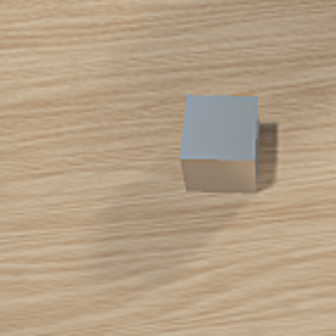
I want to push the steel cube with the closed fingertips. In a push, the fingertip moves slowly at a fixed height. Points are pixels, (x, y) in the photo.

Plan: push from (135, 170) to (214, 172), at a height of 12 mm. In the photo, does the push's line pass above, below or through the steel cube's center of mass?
Below it

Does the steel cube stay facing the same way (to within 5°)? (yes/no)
no
